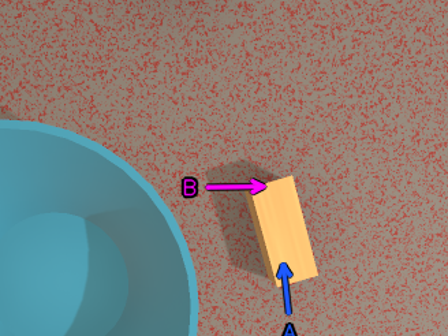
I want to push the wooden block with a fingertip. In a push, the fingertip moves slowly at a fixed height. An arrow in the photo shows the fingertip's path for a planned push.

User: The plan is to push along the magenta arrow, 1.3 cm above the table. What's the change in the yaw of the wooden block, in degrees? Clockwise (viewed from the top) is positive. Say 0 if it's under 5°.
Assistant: 24
